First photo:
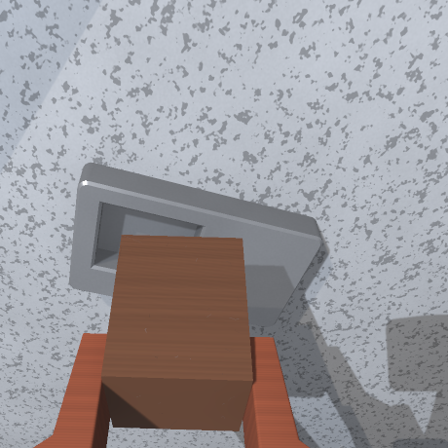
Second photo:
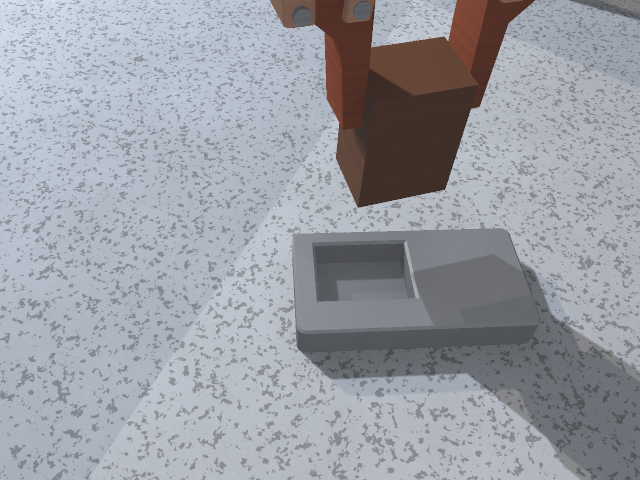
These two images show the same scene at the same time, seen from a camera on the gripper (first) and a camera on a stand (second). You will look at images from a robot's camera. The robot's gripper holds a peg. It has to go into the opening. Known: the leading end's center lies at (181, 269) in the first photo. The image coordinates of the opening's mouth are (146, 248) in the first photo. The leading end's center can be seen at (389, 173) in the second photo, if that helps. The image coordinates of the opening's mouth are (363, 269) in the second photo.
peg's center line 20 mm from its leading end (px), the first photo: (179, 323)
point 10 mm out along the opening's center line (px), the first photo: (144, 266)
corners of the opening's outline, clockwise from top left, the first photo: (102, 204), (203, 228), (183, 285), (93, 266)
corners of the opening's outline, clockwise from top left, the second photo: (314, 244), (404, 241), (415, 296), (319, 299)
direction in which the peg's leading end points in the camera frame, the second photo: [-0.05, 0.60, 0.80]
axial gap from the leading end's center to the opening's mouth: 30.4 mm
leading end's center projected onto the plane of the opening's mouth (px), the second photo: (380, 233)
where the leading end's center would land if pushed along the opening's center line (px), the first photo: (182, 209)

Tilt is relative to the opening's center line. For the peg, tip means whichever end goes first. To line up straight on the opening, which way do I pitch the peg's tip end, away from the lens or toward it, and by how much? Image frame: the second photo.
Toward the lens, 5°

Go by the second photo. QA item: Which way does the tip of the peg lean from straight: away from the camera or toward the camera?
The tip leans 5° away from the camera.

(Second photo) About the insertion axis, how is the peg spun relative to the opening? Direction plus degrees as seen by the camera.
CCW 13°

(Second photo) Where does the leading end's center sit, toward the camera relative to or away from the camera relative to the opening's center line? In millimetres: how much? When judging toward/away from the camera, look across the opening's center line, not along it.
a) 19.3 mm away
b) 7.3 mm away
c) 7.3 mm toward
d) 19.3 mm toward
a

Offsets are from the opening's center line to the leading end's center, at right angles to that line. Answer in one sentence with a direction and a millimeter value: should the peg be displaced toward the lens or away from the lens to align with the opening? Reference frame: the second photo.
It should be displaced 19.3 mm toward the lens.

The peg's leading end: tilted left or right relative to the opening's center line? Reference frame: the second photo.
left

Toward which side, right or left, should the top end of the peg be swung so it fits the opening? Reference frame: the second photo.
left
